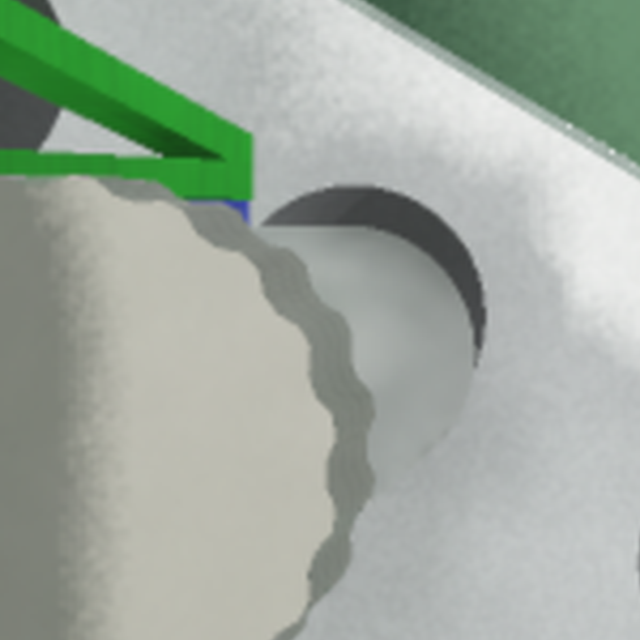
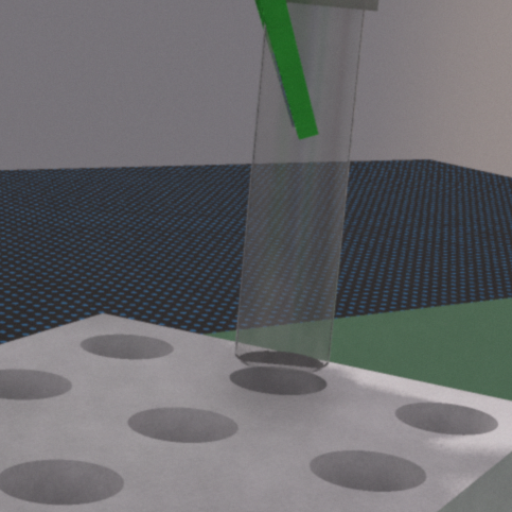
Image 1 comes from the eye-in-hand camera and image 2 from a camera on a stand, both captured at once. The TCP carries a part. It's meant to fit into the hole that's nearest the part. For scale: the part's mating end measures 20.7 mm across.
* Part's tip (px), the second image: (281, 361)
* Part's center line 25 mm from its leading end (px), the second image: (292, 248)
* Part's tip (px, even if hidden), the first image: (347, 354)
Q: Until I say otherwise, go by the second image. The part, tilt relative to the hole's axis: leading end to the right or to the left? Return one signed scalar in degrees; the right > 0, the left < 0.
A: -1
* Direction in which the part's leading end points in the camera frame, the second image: [-0.10, 0.98, 0.16]
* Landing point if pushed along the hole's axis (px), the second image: (279, 384)
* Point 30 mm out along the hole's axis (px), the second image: (289, 246)
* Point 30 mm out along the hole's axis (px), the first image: (284, 342)
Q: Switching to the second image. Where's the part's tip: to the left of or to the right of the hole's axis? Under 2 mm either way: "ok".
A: ok
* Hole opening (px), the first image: (354, 315)
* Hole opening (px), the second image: (278, 380)
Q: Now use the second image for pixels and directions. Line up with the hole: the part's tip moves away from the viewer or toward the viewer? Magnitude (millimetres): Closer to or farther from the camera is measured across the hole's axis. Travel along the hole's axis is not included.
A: Away, 2.8 mm
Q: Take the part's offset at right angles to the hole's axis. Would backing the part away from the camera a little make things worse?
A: No
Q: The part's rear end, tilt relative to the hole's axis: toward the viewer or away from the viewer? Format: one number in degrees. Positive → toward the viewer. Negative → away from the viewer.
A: -1
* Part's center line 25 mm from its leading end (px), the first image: (293, 374)
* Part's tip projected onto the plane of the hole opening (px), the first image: (357, 349)
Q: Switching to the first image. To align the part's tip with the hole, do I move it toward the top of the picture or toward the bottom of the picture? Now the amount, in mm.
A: Up, 2.8 mm
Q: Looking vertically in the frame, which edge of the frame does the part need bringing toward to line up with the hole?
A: The top edge
